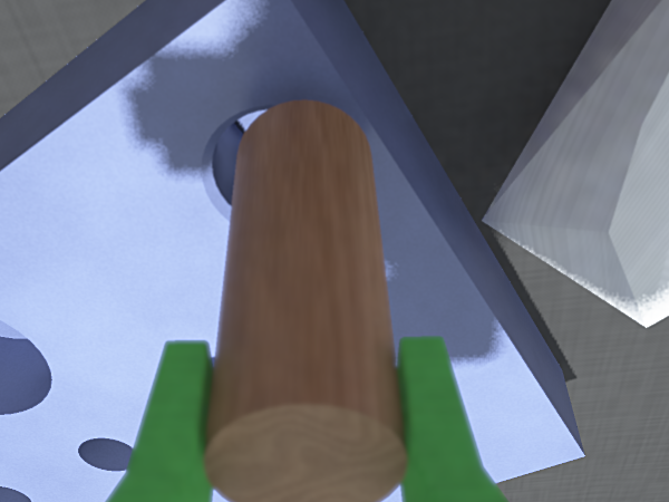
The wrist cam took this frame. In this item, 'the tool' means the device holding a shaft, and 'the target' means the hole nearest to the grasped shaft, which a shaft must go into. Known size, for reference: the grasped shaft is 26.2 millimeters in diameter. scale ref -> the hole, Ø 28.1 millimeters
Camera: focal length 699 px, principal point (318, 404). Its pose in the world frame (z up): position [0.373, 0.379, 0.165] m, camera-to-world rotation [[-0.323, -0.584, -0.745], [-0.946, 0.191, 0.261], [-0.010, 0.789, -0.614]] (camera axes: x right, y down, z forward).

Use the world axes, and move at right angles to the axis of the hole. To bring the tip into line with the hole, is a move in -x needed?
yes
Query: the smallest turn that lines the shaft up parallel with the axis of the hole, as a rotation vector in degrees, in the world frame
[-2, -1, 0]
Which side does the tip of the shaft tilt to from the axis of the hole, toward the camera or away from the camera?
away
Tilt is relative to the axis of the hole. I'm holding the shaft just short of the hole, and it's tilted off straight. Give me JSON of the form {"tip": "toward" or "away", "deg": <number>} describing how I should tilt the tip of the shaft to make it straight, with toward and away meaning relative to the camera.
{"tip": "toward", "deg": 2}
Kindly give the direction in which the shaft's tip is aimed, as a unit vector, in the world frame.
[-0.02, 0.03, -1.00]
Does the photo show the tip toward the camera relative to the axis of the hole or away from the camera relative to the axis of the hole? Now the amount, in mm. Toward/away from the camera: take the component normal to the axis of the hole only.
8.4 mm toward
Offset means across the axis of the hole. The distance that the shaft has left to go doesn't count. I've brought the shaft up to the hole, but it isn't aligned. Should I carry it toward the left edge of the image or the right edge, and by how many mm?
The left edge, 5.2 mm
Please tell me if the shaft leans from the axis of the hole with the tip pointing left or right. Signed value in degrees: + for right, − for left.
-1
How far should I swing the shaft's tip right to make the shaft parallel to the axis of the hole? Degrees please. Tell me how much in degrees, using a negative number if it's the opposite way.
1
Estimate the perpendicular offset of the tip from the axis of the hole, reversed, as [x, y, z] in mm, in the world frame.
[-5.6, 8.1, 0.0]
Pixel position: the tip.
(304, 165)
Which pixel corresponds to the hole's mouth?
(278, 177)
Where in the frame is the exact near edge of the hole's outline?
(280, 115)
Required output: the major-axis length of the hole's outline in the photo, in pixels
134
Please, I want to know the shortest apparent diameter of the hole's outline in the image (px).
115
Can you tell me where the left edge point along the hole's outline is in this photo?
(211, 172)
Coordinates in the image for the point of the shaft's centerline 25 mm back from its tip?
(304, 245)
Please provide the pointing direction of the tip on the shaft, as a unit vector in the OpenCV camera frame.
[-0.02, -0.77, 0.64]
